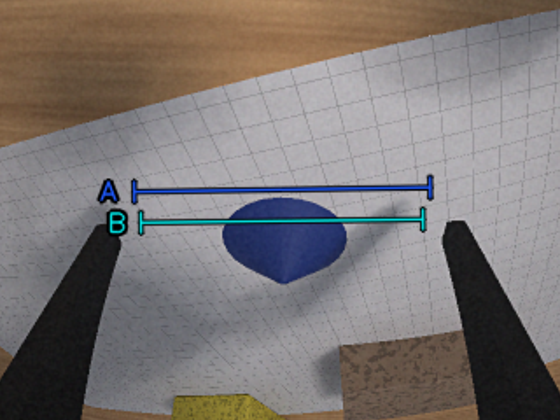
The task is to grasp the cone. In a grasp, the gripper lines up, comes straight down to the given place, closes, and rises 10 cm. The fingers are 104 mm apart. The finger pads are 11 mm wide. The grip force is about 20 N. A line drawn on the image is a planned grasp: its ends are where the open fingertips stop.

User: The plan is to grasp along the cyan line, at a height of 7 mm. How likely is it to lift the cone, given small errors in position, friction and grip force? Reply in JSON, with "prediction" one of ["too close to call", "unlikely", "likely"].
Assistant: {"prediction": "unlikely"}
